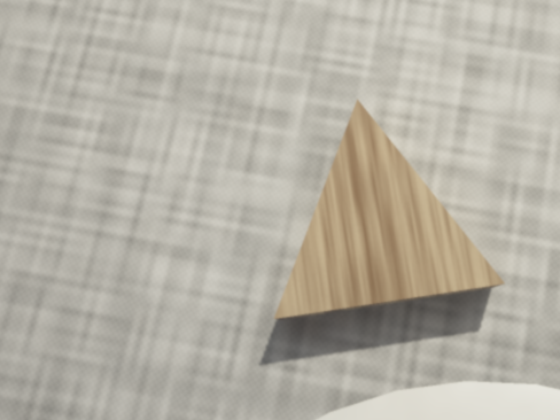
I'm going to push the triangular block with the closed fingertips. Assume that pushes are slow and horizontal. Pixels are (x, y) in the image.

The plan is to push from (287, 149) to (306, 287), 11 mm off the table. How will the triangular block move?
It slides, and turns counterclockwise by about 20° (seen from above).
